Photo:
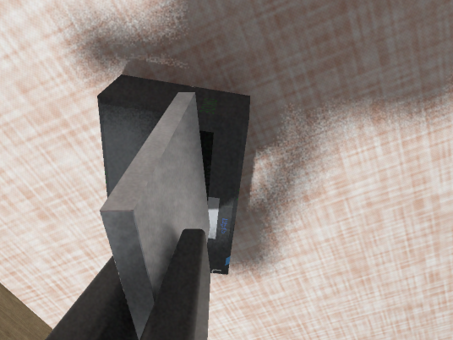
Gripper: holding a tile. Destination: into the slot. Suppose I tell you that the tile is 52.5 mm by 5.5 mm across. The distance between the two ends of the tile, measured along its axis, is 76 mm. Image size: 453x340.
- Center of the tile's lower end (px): (195, 166)
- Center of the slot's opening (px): (201, 192)
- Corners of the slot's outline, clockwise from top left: (197, 130), (213, 132), (204, 243), (191, 241)
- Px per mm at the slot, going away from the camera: 2.1
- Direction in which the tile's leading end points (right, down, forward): [-0.03, -0.57, 0.82]
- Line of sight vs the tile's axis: 26°
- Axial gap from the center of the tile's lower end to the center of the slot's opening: 10.0 mm
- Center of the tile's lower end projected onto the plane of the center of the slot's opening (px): (199, 154)
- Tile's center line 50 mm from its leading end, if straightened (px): (170, 252)

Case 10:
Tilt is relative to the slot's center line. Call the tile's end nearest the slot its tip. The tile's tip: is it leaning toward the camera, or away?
away

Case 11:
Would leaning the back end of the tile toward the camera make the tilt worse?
Yes

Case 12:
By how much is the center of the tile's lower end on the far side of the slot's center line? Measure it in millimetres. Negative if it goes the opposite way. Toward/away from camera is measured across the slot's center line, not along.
-16.1

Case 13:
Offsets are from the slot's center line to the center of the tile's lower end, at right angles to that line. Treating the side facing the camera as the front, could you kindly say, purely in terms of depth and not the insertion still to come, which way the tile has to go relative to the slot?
Toward the back

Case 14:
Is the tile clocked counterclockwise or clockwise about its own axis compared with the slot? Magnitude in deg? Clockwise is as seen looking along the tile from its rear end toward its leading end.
Counterclockwise, 10°
